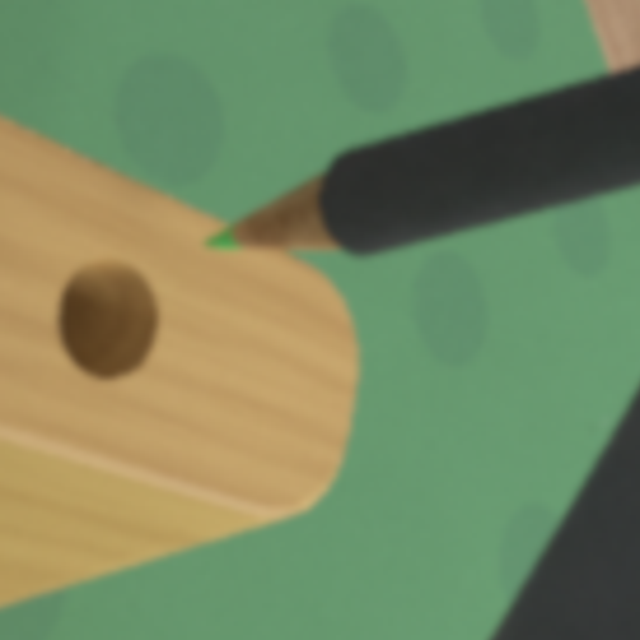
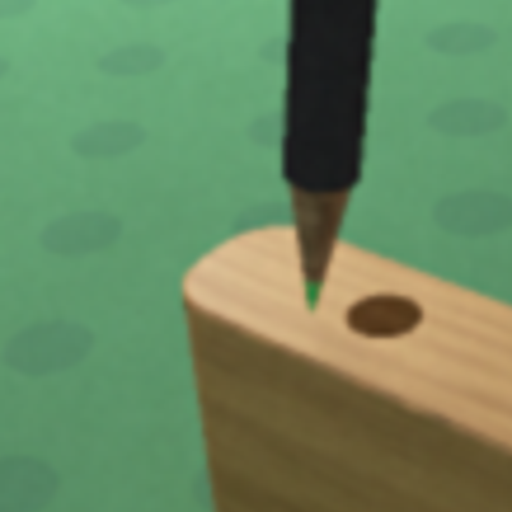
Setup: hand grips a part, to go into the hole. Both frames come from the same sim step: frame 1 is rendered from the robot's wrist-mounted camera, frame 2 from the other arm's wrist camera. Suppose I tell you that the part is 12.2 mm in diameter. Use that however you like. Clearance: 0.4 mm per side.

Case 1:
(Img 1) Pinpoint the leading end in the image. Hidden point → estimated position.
(208, 243)

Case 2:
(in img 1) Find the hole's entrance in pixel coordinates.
(109, 318)

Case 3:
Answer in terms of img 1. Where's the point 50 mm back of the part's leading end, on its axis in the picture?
(555, 147)

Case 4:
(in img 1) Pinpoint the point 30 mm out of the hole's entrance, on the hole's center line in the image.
(338, 237)

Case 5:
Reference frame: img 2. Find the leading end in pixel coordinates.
(311, 309)

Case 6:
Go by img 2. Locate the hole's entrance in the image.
(383, 315)

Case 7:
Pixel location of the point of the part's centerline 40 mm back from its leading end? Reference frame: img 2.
(329, 63)

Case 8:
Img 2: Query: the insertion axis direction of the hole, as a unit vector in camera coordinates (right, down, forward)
[0.11, 0.69, 0.72]

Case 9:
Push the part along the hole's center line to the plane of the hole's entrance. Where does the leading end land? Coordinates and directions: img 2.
(313, 330)

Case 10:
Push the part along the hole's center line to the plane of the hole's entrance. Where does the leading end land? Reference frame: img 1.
(180, 253)

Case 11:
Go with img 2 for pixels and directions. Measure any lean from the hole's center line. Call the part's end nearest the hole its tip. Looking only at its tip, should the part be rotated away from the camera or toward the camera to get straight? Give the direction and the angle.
Away from the camera, 3°

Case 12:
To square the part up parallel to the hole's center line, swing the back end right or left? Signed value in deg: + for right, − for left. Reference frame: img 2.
-7

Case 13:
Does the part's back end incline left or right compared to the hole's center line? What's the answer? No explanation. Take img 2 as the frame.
Right

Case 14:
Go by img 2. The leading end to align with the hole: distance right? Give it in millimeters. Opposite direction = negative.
11.8

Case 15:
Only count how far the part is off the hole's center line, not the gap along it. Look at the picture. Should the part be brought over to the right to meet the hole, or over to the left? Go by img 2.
right

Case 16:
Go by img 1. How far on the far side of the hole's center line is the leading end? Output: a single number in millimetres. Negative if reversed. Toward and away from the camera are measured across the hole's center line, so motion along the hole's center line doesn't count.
11.4

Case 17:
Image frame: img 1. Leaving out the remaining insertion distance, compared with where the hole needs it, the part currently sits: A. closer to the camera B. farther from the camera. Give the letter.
B

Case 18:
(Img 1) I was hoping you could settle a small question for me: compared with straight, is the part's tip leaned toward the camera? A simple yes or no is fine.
No

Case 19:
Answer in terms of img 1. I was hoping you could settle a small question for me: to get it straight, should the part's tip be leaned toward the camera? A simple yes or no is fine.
Yes
